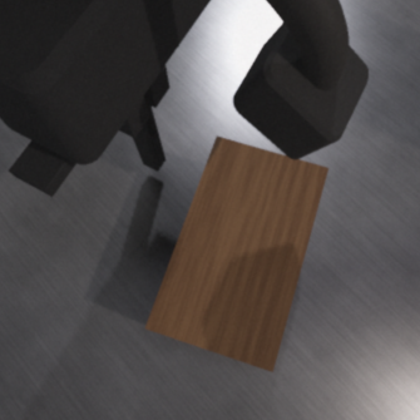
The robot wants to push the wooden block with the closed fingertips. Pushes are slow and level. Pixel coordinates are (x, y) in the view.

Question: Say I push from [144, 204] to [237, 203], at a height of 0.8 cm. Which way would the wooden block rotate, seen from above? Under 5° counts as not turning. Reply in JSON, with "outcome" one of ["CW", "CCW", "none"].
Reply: {"outcome": "CW"}

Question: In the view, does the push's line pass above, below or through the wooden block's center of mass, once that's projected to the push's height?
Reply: Above it

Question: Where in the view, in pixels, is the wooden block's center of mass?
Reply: [239, 256]
